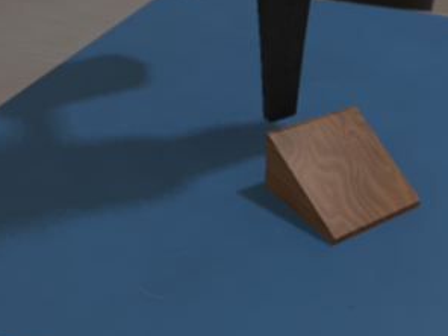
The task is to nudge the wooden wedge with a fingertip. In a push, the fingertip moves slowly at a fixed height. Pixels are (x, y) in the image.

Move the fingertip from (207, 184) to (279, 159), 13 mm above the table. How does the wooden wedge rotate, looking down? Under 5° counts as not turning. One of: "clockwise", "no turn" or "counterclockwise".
clockwise
